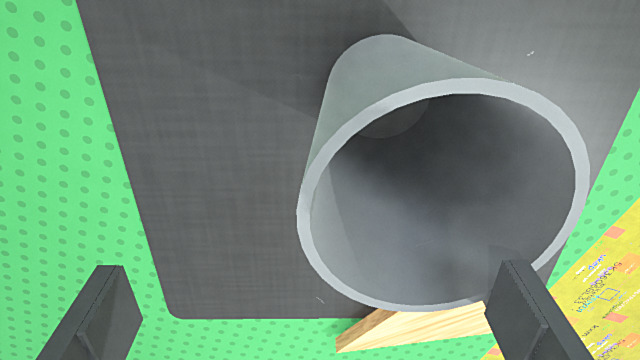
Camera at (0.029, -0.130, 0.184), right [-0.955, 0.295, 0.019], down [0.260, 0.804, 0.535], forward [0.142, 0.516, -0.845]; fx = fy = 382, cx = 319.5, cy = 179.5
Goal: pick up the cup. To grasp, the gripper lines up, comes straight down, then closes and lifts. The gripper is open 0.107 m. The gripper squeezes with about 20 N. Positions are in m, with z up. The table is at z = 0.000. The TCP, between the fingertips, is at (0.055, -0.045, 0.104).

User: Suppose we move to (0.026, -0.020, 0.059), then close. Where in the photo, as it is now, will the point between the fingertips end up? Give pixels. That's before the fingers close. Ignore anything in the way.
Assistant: (398, 231)

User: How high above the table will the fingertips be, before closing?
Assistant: 0.059 m

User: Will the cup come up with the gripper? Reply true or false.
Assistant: false

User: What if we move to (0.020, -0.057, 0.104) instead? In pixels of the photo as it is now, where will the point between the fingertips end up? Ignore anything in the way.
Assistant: (425, 232)

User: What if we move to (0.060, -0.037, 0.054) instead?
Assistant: (308, 212)

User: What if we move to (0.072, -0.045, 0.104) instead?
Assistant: (261, 302)

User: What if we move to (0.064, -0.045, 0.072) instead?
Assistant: (291, 228)

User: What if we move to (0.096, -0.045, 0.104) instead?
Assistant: (190, 318)

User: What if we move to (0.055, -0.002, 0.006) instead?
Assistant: (335, 205)

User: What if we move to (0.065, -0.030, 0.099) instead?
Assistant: (299, 312)
